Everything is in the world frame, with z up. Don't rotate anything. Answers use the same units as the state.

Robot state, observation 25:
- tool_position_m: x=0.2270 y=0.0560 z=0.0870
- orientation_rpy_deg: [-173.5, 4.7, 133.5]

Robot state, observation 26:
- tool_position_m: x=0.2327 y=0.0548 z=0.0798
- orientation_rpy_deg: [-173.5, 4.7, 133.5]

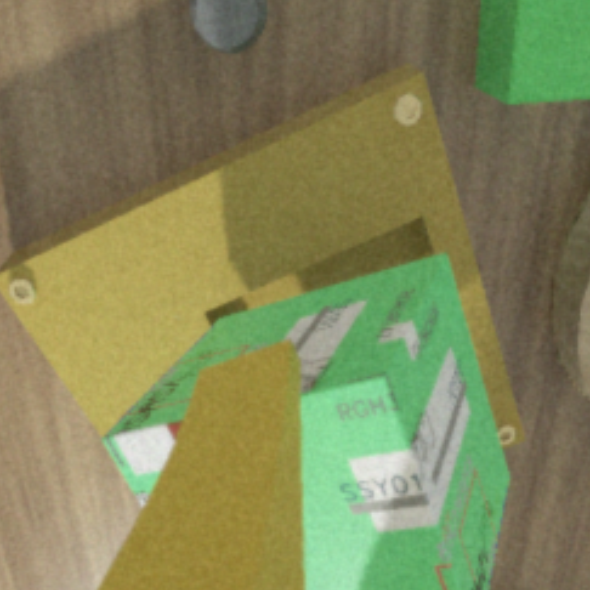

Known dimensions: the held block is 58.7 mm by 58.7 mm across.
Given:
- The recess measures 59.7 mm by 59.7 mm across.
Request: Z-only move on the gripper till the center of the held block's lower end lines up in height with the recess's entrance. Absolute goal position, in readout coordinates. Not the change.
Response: x=0.2327 y=0.0548 z=0.0600
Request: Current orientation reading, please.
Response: [-173.5, 4.7, 133.5]
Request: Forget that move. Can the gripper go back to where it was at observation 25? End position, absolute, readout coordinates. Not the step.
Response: x=0.2270 y=0.0560 z=0.0870
